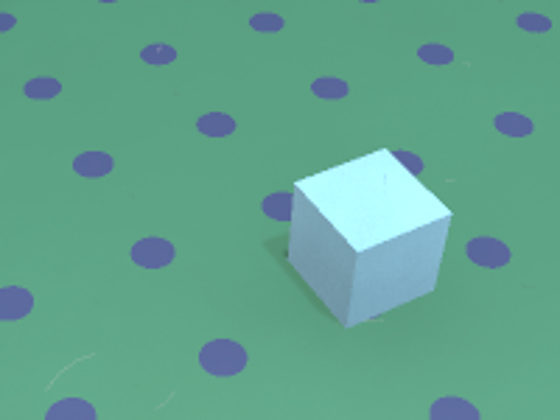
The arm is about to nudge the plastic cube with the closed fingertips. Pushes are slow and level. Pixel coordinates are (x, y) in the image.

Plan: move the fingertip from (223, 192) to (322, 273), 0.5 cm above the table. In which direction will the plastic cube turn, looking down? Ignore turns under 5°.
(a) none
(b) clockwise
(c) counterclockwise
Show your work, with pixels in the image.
In the image, it goes mostly right.
The center of mass is at (365, 237). Projected to the push's height, it's at (362, 261).
The push's line passes below the center of mass.
Pushing right, below the center of mass, turns it counterclockwise.
Answer: c
